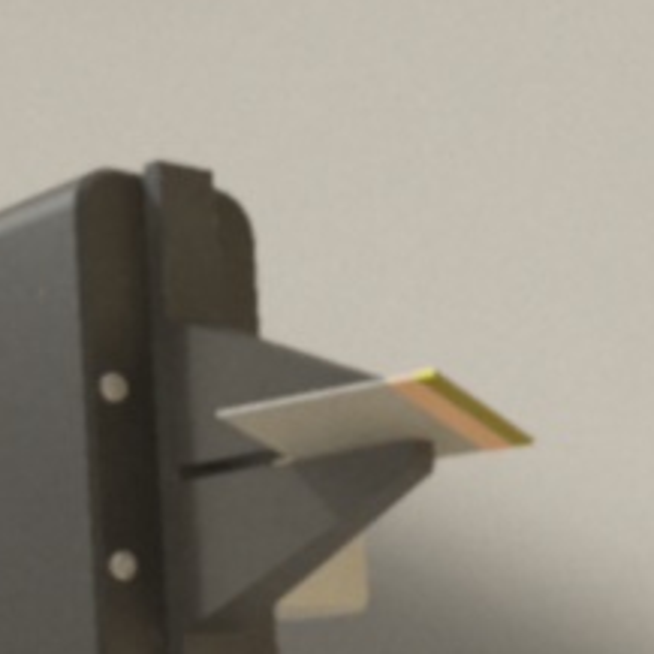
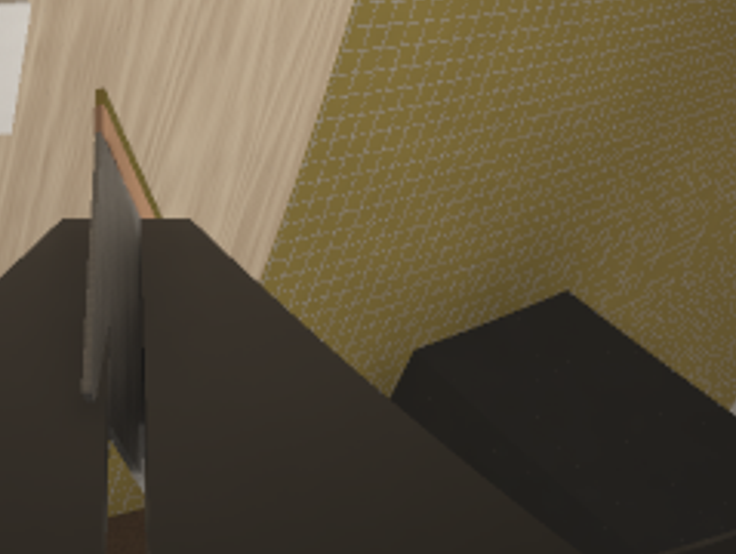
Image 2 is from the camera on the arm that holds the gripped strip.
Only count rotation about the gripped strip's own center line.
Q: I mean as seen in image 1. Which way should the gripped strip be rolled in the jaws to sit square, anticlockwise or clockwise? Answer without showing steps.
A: Anticlockwise
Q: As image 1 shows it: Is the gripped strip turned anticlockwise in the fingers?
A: No
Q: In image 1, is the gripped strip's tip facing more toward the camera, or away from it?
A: Toward
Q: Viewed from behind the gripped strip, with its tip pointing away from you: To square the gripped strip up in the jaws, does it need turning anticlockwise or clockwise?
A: Clockwise
